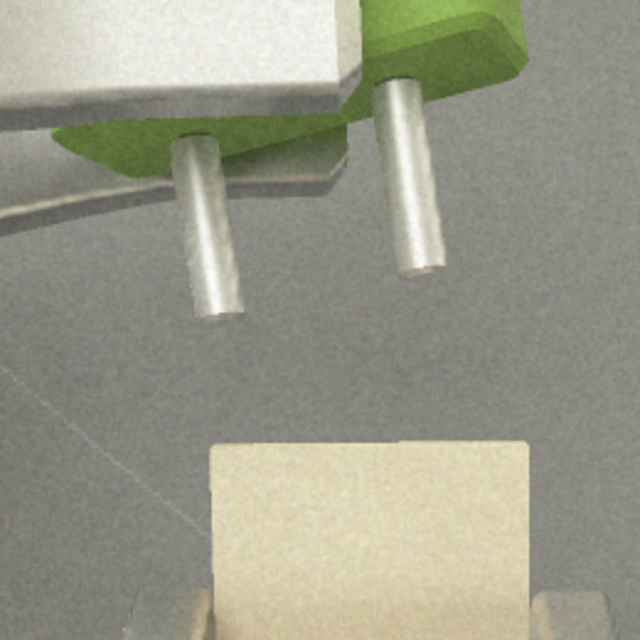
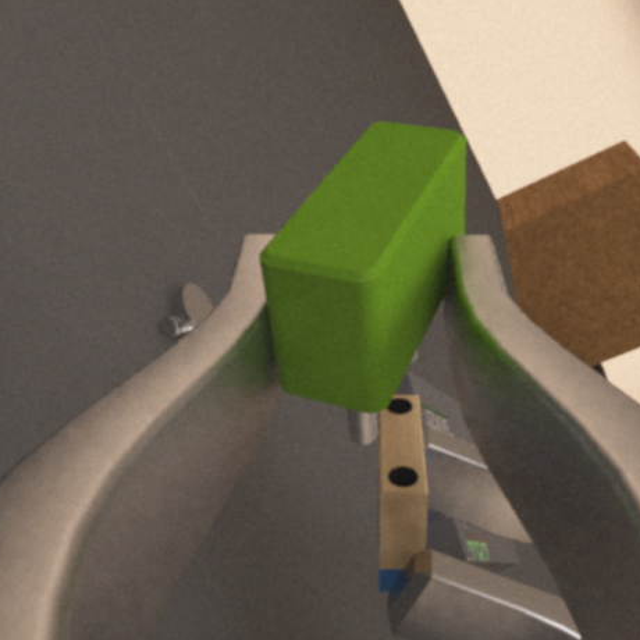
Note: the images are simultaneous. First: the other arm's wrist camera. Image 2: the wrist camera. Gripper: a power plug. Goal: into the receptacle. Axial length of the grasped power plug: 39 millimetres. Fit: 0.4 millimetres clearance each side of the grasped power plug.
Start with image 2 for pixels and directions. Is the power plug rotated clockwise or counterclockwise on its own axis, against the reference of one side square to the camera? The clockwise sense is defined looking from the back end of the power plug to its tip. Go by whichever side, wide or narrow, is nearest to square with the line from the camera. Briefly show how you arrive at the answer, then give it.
Across its tip, its midline runs from (373,392) to (397,397)
Square to the camera, that would run from (372,395) to (398,394)
So it's rolled about 23° clockwise
Answer: clockwise
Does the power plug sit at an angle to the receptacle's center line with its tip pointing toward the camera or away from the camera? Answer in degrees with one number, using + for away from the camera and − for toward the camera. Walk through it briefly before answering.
If it were straight, the power plug would be seen about 53° from end-on
It's seen about 46° from end-on
Its back end leans 53 - 46 = 7° toward the camera, so its tip points away from the camera
Answer: +7
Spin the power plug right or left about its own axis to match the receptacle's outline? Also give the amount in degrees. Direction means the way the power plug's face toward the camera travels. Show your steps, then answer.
Across its tip, its midline runs from (373,392) to (397,397)
Matched to the receptacle, that would run from (372,395) to (398,394)
So it's rolled about 22° left
Answer: 22 degrees right
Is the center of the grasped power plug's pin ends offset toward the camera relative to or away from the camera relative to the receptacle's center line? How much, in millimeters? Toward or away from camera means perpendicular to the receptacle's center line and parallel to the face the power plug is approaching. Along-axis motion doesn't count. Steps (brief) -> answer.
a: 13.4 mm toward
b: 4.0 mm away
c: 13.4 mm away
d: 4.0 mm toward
Image 2: tip at (385,395), receptacle at (401,439)
Image 1: tip at (320,301), receptacle at (368,444)
Let g be the gap along the axis, d the offset away from image 2's camera, and s the offset to the right in image 2
s ≈ -2.8 mm
In image 2 it looks 7.0 mm out along the axis: 0.77 g + 0.64 d + 0.01 s = 7.0
In image 1 it looks -4.0 mm across the axis (right is positive): 1.0 d + 0.01 s = -4.0
Solving: g = 12.4 mm, d = -4.0 mm
Answer: d
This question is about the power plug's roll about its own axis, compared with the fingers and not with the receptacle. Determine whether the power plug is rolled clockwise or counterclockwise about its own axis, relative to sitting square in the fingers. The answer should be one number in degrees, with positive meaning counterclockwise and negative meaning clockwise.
-22
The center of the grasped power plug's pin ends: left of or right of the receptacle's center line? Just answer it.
left
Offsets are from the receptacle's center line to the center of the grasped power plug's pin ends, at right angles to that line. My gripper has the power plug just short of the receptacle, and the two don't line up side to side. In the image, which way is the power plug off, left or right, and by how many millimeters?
Left, 2.8 mm
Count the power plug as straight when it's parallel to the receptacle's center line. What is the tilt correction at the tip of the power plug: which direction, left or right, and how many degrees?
Left, 3°
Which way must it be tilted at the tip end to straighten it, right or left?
left
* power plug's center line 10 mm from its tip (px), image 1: (302,184)
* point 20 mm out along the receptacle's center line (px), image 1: (364,203)
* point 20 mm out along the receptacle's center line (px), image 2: (403,343)
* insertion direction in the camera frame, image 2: [-0.01, 0.88, 0.47]
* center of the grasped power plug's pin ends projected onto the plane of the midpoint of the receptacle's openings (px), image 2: (384,453)
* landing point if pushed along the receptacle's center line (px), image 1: (323,446)
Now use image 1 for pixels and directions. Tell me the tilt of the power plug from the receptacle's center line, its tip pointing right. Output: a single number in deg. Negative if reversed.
+8
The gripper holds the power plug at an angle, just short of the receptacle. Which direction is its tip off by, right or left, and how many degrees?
Right, 8 degrees
